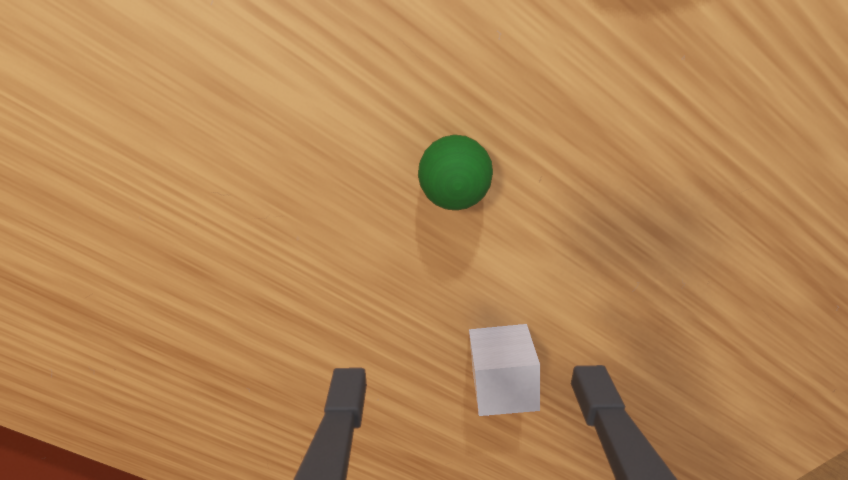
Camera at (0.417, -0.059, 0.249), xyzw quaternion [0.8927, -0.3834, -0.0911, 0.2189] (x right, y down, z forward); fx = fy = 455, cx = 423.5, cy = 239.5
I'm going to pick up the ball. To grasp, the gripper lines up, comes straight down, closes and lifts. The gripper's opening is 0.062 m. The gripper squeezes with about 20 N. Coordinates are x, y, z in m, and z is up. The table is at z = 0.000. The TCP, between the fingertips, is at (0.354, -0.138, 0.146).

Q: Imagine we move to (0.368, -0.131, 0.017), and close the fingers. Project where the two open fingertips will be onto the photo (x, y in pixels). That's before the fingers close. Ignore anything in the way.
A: (399, 181) and (513, 179)

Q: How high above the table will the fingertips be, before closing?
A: 0.017 m

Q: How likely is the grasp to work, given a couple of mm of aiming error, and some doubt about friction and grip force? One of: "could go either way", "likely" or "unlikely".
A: likely
